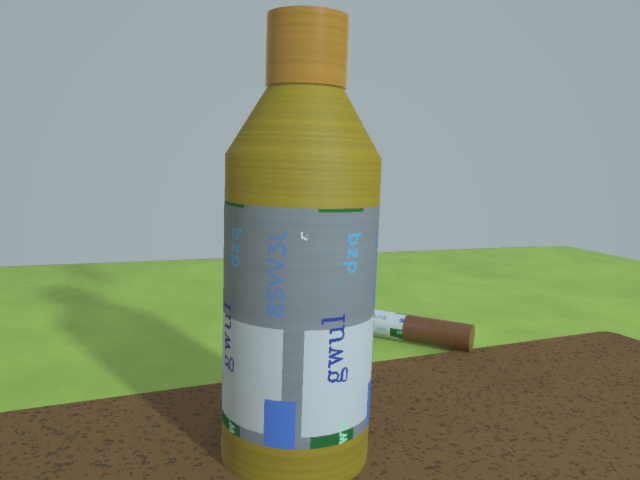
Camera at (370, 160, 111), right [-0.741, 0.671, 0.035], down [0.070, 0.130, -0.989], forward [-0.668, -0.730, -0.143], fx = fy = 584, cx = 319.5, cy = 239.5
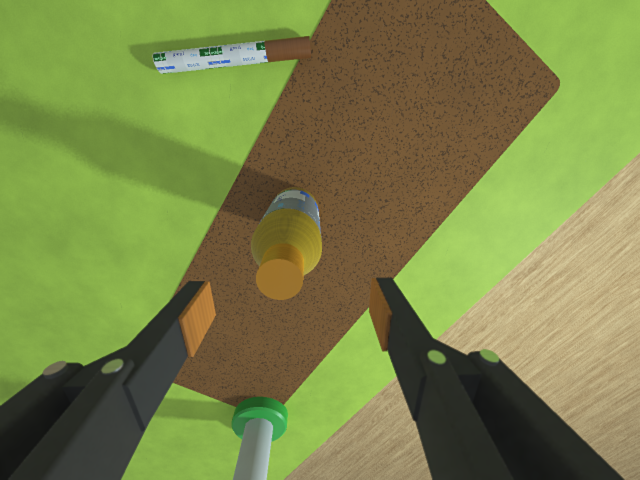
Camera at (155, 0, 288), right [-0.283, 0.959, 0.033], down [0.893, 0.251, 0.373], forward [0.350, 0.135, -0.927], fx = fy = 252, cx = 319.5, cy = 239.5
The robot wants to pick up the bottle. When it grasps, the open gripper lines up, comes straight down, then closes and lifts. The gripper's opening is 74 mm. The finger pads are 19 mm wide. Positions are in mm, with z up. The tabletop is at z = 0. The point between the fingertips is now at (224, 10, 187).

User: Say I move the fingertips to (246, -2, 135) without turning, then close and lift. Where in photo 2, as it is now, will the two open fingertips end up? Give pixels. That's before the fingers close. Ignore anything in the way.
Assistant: (217, 275) and (325, 273)

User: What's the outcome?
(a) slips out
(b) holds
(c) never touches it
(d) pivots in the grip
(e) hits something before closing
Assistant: b

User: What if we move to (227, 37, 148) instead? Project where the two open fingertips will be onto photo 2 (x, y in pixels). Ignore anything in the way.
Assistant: (276, 274) and (393, 272)

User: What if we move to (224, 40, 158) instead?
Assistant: (282, 280) and (406, 278)

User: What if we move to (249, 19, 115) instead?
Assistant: (253, 272) and (348, 270)

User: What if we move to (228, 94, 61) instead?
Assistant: (345, 244) and (419, 243)

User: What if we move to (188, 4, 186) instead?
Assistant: (210, 224) and (386, 222)

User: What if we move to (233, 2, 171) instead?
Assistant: (206, 290) and (343, 287)

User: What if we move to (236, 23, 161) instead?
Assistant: (248, 294) and (373, 291)

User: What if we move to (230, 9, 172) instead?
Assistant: (219, 289) and (358, 286)
